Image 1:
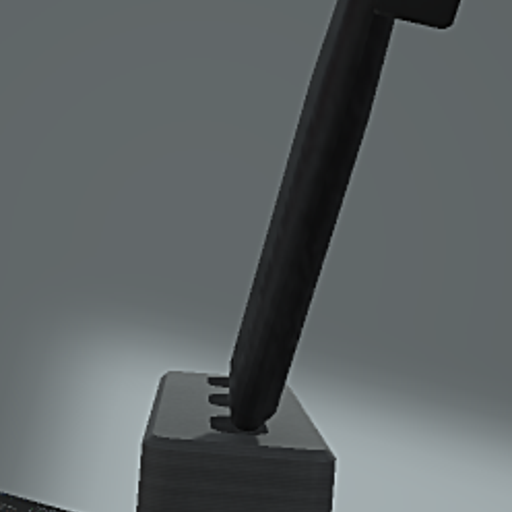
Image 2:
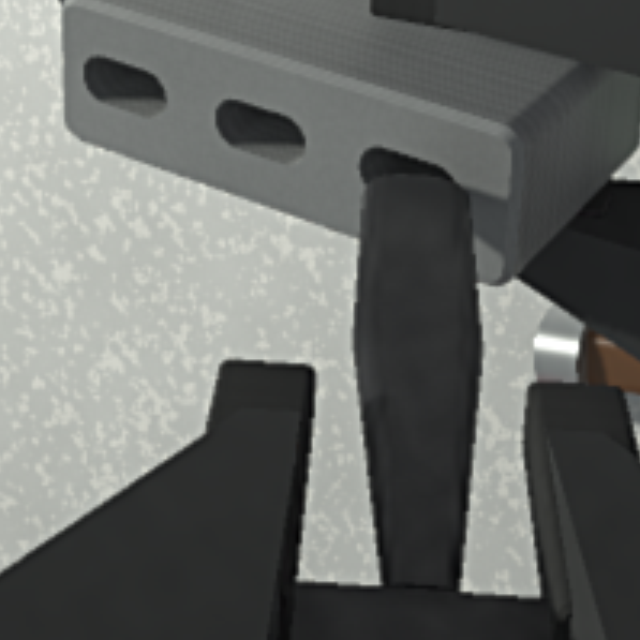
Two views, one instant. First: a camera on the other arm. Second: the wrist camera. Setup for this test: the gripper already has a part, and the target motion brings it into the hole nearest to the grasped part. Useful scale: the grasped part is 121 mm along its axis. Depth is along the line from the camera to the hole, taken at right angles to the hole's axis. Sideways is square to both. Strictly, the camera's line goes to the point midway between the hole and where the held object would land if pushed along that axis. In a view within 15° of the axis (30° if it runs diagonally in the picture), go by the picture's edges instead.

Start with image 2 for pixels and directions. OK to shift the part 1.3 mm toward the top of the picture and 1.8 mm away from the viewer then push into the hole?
Not yet. Swing the part's rear end 16.2 deg toward the top of the picture and 25.6 deg away from the viewer, pivoting on its leading end. Then make that move, and guide it straight in.
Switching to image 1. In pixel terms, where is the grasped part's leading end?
[245, 411]
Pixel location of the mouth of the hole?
[238, 424]
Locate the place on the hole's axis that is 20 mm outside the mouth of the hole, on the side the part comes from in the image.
[251, 262]
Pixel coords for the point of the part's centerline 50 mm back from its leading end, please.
[363, 17]
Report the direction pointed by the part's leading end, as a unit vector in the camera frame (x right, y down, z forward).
[-0.22, 0.85, 0.48]
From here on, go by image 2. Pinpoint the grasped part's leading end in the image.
[415, 189]
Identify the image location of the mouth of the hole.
[408, 181]
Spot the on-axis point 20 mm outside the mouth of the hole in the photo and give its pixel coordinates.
[320, 253]
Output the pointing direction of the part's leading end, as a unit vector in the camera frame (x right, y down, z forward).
[0.02, -0.22, 0.98]
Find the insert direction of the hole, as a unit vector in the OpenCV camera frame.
[0.51, -0.29, 0.81]
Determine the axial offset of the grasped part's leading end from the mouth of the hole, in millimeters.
2.0 mm
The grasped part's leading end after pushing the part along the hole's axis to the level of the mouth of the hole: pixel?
[424, 182]
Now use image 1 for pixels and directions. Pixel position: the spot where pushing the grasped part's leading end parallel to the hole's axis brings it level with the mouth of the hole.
[243, 428]
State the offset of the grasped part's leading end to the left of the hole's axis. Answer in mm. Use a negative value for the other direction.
-0.7
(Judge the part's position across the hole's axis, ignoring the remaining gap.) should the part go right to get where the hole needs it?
no
